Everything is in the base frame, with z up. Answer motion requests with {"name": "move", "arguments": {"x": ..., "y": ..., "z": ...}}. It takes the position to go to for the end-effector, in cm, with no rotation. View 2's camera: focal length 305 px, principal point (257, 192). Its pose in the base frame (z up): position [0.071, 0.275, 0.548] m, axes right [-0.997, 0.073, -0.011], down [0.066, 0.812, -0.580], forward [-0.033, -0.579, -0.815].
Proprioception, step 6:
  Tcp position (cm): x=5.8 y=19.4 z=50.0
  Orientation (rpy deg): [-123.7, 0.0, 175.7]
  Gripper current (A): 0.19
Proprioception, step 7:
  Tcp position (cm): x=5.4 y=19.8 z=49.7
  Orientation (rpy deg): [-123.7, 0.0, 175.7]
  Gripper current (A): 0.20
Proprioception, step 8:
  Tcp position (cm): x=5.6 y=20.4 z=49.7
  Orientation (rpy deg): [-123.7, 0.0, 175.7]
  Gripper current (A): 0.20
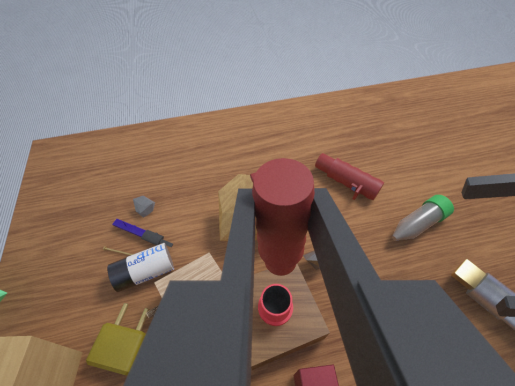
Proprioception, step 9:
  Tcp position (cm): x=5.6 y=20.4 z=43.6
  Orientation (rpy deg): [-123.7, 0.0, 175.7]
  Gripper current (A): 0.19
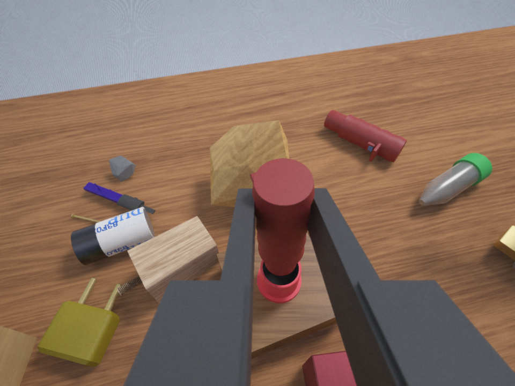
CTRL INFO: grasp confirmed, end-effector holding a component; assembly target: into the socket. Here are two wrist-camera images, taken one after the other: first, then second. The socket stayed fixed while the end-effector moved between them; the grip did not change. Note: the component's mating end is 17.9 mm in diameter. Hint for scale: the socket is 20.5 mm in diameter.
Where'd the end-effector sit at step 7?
x=5.4 y=19.8 z=49.7
